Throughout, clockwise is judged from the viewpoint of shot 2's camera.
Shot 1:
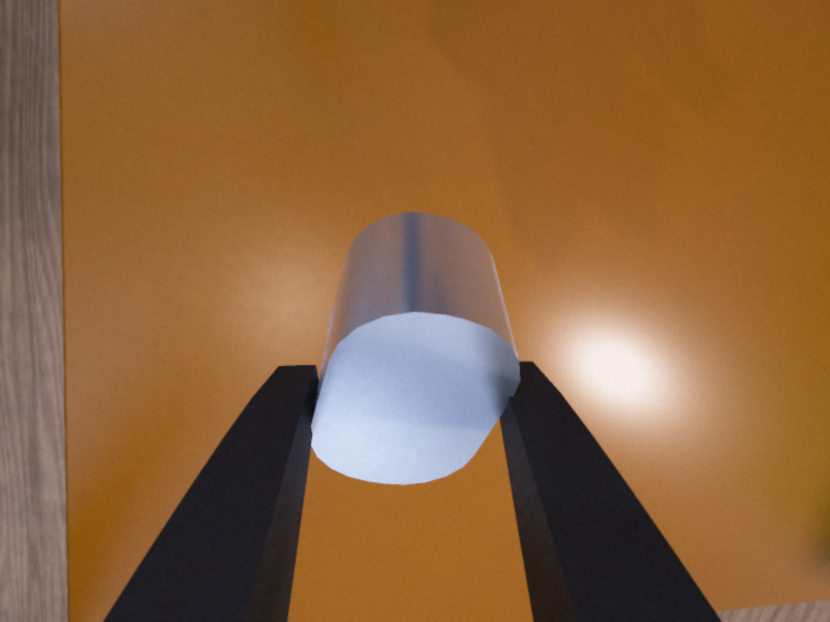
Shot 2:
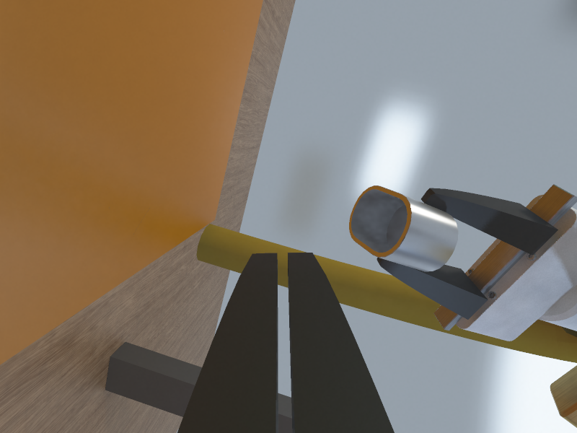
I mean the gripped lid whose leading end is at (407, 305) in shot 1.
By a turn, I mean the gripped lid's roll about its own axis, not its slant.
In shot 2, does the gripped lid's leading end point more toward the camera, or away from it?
Toward
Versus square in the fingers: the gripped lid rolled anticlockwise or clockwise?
Anticlockwise
